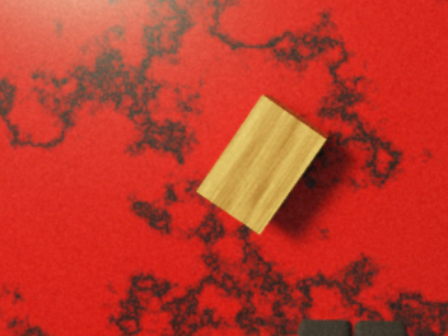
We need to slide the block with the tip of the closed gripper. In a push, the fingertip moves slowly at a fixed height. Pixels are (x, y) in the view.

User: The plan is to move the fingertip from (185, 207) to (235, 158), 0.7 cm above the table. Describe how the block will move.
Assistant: It slides, and turns clockwise by about 25° (seen from above).
